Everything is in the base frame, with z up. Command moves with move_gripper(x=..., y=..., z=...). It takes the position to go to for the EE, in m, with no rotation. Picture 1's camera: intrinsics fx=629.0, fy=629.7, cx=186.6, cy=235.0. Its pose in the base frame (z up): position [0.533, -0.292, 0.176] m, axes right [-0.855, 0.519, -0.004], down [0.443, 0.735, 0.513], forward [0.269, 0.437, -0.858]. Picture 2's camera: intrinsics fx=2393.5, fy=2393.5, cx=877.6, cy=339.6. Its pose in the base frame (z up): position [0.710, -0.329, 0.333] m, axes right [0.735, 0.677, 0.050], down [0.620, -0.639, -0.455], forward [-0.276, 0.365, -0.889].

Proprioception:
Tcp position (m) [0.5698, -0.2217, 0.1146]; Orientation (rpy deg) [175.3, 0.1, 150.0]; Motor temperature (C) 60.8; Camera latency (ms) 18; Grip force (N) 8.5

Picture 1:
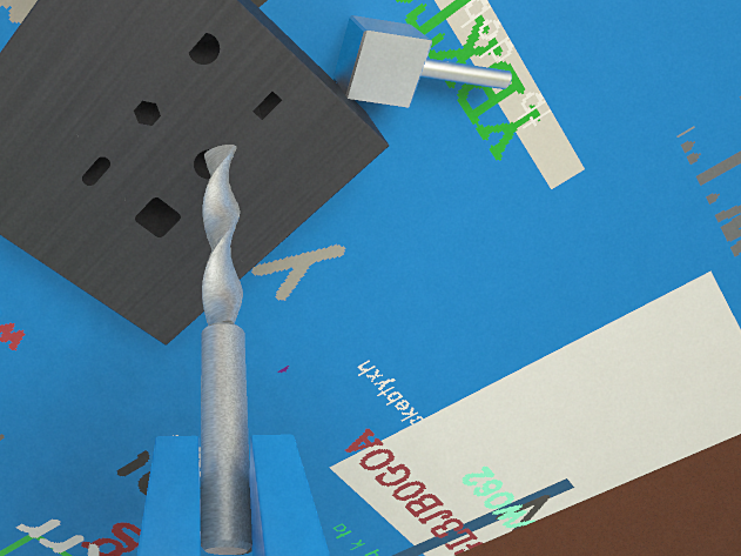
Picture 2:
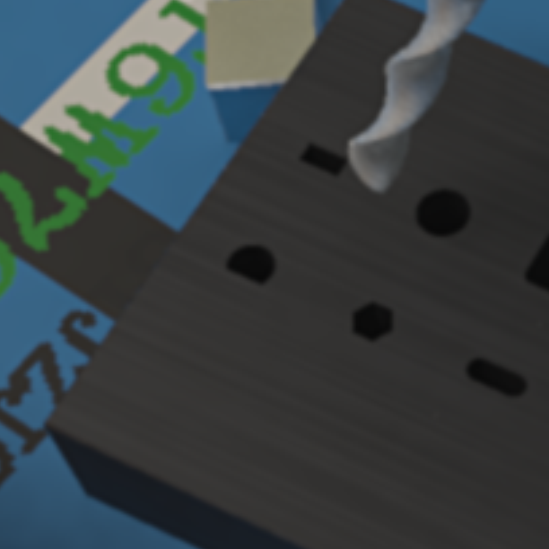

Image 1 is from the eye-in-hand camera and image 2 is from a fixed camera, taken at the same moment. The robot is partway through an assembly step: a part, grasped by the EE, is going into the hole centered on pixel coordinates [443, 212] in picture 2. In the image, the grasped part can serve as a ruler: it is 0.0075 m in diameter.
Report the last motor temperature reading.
60.8 C
